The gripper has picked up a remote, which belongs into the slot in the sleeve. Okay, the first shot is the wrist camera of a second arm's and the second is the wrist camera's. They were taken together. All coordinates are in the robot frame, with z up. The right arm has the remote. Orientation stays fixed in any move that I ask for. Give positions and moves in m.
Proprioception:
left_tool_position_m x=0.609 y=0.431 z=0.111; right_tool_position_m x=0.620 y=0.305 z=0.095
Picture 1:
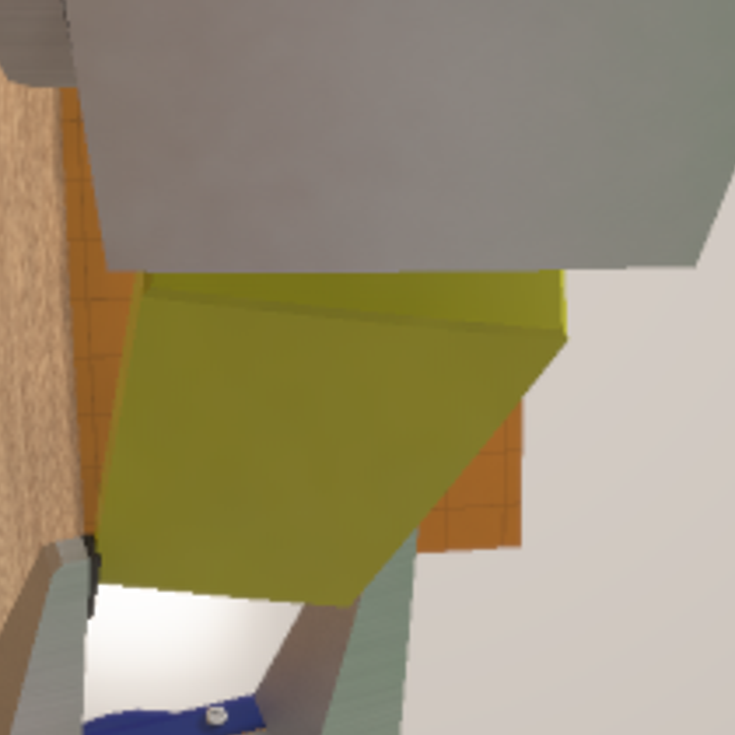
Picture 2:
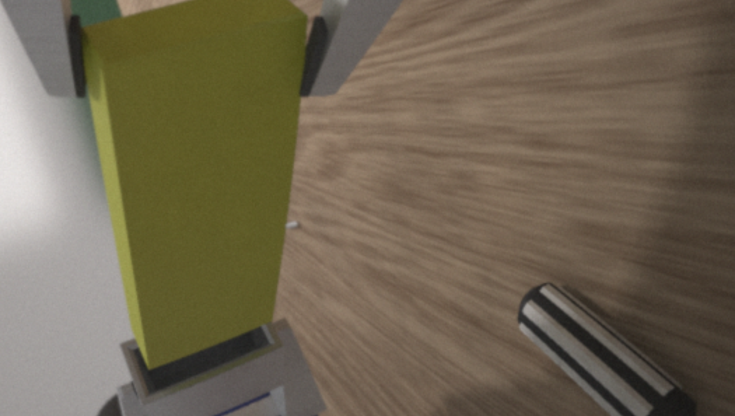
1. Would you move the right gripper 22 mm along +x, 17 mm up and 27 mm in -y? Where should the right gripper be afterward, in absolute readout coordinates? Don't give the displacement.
x=0.642 y=0.278 z=0.112
